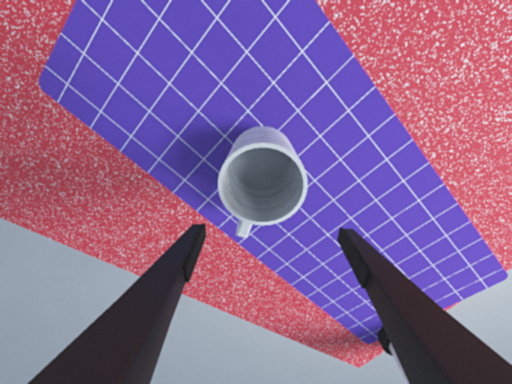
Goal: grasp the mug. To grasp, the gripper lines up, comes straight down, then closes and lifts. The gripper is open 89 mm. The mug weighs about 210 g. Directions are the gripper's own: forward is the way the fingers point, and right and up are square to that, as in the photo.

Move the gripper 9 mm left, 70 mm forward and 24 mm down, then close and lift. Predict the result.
It's held firmly, and lifts cleanly.

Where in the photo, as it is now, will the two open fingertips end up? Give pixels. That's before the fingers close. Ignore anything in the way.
[215, 209] and [302, 211]

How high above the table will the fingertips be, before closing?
67 mm
